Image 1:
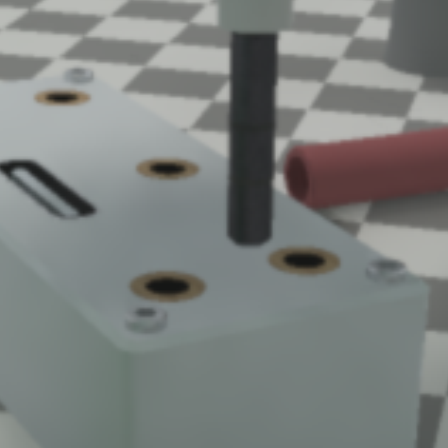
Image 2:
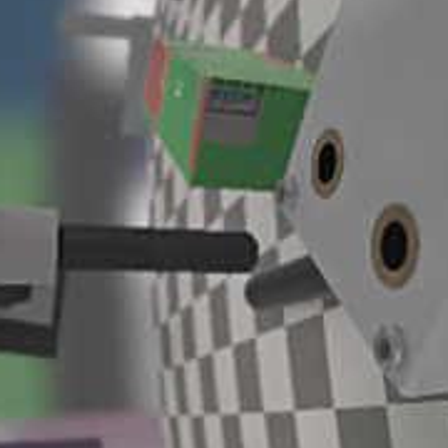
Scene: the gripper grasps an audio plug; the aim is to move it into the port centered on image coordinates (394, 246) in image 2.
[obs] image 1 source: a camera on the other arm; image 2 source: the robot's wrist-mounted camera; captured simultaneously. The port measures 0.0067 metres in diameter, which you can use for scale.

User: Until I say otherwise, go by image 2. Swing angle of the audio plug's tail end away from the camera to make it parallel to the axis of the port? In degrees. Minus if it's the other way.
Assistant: 2
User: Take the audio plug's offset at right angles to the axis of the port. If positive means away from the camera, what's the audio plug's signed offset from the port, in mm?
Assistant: +22.0 mm
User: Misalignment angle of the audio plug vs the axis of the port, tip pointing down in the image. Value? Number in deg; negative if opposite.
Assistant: 1
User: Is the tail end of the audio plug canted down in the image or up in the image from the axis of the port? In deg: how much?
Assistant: 1° up
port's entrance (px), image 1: (304, 260)
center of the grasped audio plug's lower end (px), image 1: (249, 242)
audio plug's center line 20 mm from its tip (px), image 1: (252, 100)
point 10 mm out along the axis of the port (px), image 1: (307, 198)
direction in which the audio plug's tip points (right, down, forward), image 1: [-0.02, 0.92, 0.39]
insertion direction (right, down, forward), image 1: [-0.03, 0.91, 0.42]
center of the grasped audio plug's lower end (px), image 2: (253, 253)
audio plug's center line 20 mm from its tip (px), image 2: (124, 248)
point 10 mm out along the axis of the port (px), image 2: (325, 244)
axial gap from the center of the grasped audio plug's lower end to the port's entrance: 10.8 mm
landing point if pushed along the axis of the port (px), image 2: (316, 254)
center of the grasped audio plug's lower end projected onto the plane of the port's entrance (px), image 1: (246, 313)
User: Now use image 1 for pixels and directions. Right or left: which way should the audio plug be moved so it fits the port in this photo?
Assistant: right
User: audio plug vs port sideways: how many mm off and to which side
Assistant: 8.1 mm, left
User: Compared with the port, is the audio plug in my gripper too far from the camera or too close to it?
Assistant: It's too close to the camera.
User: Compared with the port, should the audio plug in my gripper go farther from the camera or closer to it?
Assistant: It should go farther from the camera.
